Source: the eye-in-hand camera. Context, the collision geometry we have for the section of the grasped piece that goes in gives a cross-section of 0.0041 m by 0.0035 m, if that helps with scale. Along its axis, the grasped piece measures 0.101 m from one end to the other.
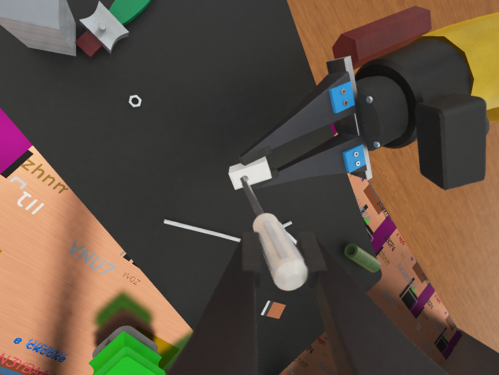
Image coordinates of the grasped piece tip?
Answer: (242, 179)

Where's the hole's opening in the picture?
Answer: (245, 178)

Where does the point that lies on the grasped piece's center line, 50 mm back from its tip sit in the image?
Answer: (259, 212)

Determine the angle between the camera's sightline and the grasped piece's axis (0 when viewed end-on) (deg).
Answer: 21°

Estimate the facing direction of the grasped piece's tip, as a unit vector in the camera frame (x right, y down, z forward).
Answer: [-0.18, -0.34, 0.92]

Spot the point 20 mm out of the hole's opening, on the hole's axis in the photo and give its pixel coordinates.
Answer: (244, 191)

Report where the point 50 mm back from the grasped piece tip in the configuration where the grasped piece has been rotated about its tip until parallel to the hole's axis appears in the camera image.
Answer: (241, 219)

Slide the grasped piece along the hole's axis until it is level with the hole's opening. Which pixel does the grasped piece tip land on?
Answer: (242, 173)

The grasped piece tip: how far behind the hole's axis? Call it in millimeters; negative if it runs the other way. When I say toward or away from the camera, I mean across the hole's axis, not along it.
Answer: -4

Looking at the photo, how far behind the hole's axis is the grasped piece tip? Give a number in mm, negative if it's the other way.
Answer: -4

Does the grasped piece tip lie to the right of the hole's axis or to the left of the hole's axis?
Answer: Left

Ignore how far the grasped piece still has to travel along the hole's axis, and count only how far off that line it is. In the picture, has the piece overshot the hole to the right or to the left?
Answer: It has overshot to the left.

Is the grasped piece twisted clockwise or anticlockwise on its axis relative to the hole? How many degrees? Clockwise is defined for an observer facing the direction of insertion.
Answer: Hard to tell from this view: probably between 44° clockwise and 1° clockwise. A closer look or another angle would help.

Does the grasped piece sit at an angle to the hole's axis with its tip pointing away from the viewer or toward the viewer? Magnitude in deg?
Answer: Away, 4°

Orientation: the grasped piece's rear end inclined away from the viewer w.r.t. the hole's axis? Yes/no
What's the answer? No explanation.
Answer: No

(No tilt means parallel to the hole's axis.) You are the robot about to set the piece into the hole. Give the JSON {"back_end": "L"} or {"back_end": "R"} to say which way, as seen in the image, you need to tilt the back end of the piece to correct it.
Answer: {"back_end": "L"}

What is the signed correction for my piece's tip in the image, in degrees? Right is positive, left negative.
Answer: 10°

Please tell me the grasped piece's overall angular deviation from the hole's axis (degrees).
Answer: 11°
